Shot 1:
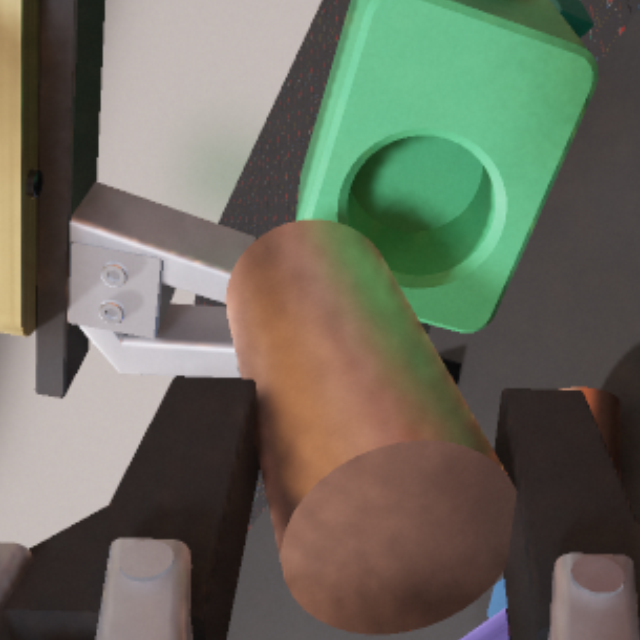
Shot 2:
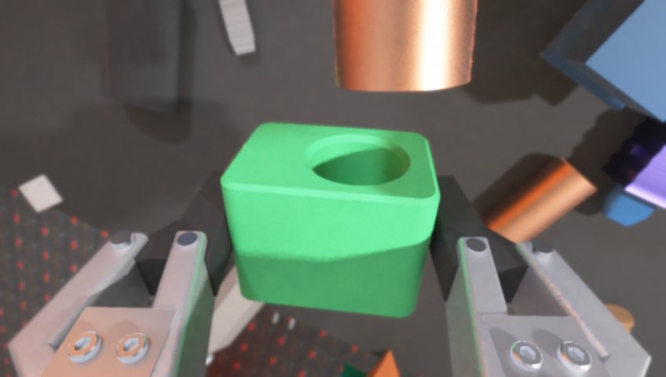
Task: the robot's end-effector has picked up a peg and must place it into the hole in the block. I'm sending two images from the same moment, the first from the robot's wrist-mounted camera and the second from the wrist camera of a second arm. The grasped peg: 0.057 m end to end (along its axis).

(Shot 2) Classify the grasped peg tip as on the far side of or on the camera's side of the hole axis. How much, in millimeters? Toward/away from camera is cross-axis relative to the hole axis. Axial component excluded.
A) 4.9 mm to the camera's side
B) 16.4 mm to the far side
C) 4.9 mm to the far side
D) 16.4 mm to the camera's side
D

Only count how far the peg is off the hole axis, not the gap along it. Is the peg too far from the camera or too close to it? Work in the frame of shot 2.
Too close to the camera, by 16.4 mm.

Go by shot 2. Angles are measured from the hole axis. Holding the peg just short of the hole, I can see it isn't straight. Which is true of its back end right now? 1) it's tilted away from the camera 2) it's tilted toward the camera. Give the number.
1

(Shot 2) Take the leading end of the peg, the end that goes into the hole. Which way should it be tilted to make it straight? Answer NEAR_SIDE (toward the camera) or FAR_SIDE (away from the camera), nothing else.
FAR_SIDE
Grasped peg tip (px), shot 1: (310, 299)
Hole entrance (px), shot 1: (422, 212)
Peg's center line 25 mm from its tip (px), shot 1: (342, 383)
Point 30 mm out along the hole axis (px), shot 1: (435, 295)
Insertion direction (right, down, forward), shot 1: [-0.04, -0.58, 0.82]
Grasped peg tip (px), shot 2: (400, 81)
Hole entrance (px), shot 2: (356, 156)
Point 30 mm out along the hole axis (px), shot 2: (364, 39)
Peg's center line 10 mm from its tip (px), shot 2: (401, 24)
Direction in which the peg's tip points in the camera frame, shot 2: [0.05, 0.92, 0.39]
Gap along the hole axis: 26.0 mm
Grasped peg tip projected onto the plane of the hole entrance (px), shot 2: (386, 193)
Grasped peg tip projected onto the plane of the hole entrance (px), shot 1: (314, 226)
